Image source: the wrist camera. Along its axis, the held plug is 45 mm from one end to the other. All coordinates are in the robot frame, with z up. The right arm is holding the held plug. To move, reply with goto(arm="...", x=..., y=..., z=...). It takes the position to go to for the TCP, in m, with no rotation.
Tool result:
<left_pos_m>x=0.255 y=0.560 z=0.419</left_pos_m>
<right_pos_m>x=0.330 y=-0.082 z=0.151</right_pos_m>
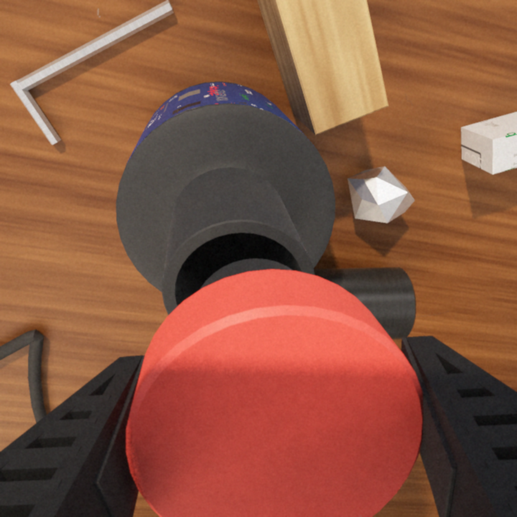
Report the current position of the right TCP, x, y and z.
x=0.330 y=-0.082 z=0.151

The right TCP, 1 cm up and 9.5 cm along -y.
goto(arm="right", x=0.330, y=-0.177, z=0.161)
